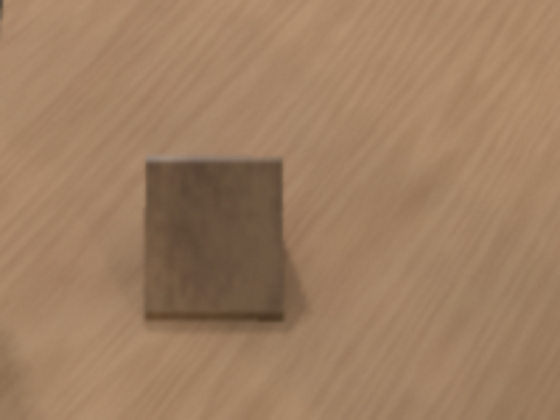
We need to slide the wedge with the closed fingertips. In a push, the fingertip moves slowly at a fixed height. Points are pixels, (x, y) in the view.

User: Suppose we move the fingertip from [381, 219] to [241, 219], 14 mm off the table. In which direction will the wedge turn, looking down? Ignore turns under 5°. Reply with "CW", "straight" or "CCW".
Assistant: straight
